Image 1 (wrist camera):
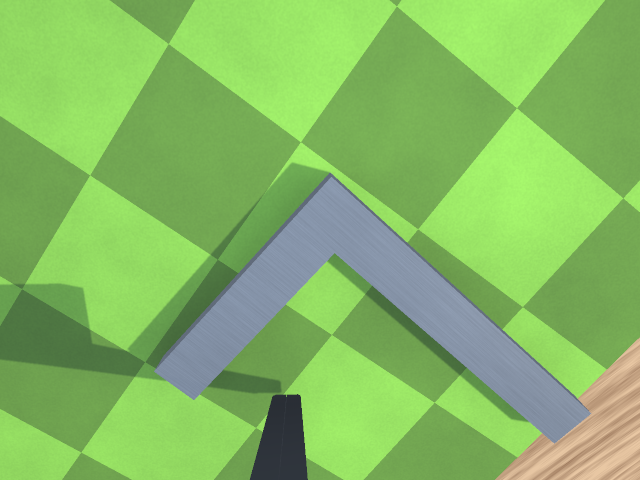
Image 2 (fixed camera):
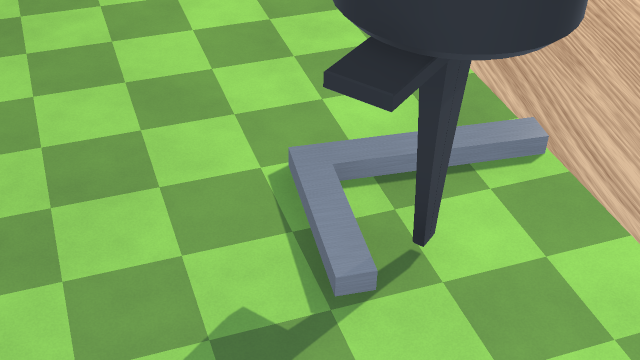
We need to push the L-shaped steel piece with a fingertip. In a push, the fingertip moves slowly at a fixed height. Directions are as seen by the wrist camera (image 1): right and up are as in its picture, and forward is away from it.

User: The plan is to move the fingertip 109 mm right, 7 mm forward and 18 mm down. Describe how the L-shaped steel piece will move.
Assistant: It slides along with almost no turn.

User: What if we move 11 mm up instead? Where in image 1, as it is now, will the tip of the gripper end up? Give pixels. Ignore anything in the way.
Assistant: (287, 367)
